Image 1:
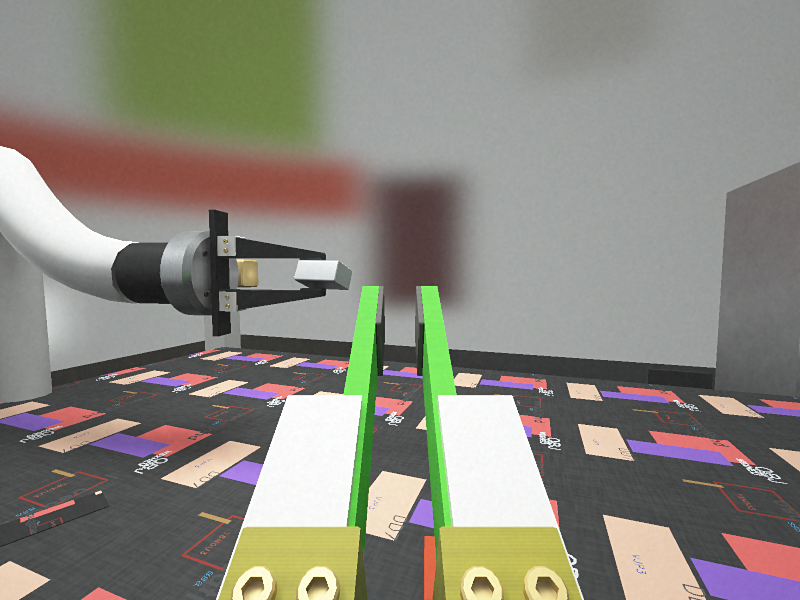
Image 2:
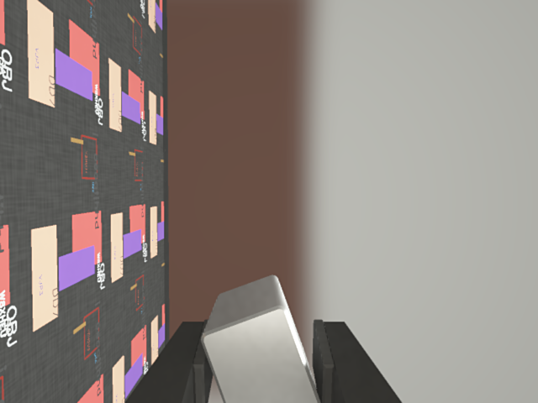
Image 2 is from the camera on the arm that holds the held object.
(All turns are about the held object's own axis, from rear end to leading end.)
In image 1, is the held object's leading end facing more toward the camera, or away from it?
Toward
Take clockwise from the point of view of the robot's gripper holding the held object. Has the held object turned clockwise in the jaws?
No
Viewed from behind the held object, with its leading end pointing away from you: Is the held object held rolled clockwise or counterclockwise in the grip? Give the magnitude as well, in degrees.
19.9 degrees counterclockwise
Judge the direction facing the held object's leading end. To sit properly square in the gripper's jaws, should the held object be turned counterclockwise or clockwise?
Counterclockwise
